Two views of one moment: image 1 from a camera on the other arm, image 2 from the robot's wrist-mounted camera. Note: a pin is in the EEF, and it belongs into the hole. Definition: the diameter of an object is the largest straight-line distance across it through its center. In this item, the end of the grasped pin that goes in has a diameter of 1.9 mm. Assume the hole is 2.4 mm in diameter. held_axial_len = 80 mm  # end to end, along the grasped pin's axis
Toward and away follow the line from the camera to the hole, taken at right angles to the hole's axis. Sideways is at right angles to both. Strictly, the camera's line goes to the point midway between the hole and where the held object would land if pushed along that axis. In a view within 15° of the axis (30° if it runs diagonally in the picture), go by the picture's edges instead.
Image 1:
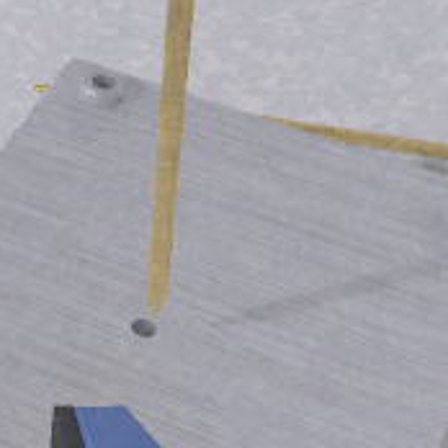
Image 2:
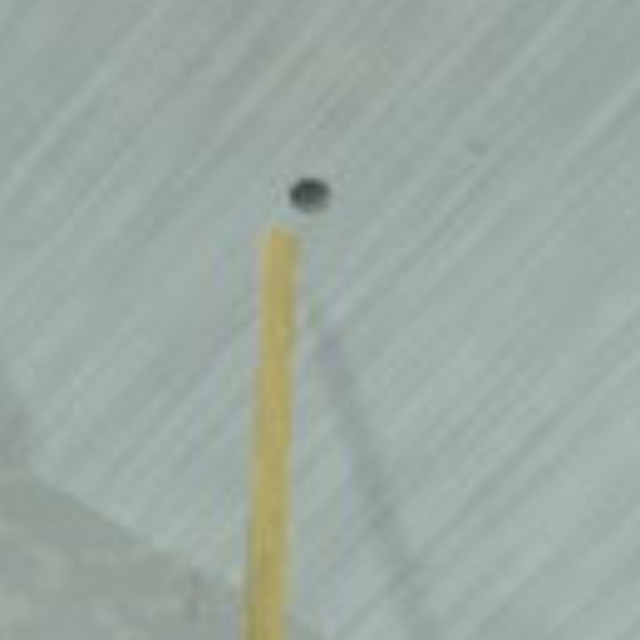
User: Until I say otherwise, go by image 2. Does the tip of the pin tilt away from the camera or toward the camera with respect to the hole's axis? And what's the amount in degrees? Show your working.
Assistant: If it were straight, the pin would be seen about 35° from end-on
It's seen about 24° from end-on
Its tail end leans 35 - 24 = 11° toward the camera, so its tip points away from the camera
Answer: Away, 11°

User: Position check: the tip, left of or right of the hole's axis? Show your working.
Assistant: Tip at [278, 224], hole at [310, 196]
Gap along the axis ≈ 3.2 mm
Pushed straight in, it lands at [279, 191]
Its miss has a component of 31.1 px left
Scale that way ≈ 17.69 px/mm
Offset = 31.1 / 17.69 = 1.8 mm
Answer: Left

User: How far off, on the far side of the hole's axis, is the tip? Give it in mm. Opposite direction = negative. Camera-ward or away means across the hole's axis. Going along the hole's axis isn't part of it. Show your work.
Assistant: Image 2: tip at [278, 224], hole at [310, 196]
Image 1: tip at [155, 315], hole at [144, 328]
Let g be the gap along the axis, d the offset away from image 2's camera, and s the offset to the right in image 2
s ≈ -1.8 mm
In image 2 it looks 1.6 mm out along the axis: 0.57 g + 0.82 d + 0.01 s = 1.6
In image 1 it looks 0.5 mm across the axis (right is positive): 0.89 d - 0.46 s = 0.5
Solving: g = 3.4 mm, d = -0.4 mm
Answer: -0.4
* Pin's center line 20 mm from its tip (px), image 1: [169, 137]
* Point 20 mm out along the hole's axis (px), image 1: [204, 150]
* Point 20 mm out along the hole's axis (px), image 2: [308, 418]
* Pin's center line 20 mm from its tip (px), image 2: [272, 389]
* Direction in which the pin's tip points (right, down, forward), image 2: [0.00, -0.49, 0.87]
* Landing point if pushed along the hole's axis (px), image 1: [146, 341]

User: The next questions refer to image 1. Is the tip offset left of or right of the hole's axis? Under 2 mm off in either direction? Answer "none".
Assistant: none
